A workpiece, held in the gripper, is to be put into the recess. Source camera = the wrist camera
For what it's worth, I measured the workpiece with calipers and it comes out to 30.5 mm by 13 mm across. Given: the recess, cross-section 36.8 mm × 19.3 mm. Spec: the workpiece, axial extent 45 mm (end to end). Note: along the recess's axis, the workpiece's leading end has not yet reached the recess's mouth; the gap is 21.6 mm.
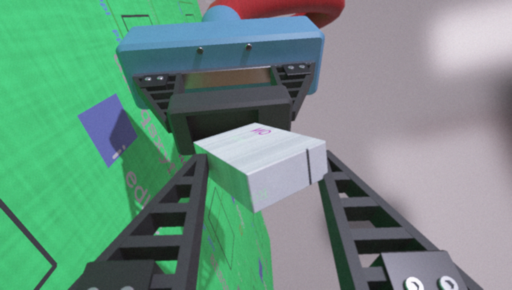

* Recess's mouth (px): (224, 127)
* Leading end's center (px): (228, 145)
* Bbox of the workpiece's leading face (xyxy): [193, 122, 258, 170]
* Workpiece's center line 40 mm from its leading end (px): (282, 170)
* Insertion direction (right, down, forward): [-0.13, -0.65, 0.75]
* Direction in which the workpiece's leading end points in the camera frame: [-0.52, -0.20, 0.83]
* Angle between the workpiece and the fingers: 43 deg
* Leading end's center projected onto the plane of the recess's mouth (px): (226, 118)

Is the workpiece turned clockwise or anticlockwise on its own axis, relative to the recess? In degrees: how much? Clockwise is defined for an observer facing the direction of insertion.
0 deg

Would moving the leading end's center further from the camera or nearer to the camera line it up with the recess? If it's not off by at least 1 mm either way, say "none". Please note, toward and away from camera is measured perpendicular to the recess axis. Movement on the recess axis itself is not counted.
Further

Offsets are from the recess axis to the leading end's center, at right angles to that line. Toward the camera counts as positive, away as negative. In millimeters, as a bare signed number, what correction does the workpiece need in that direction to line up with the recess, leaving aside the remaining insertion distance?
-6.1

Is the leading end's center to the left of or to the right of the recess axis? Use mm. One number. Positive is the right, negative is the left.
+1.4

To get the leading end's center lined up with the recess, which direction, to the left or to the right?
Left

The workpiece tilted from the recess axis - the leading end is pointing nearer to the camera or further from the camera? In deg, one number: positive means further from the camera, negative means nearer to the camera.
+26

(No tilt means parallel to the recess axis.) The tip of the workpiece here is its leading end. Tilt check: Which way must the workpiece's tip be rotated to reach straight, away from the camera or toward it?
The tip must be rotated 26° toward the camera.

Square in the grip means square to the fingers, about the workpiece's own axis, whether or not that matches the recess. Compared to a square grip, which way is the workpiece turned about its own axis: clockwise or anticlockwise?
Anticlockwise

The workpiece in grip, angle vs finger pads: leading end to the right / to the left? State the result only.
Left

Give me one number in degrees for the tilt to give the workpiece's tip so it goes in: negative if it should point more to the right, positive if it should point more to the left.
-24°
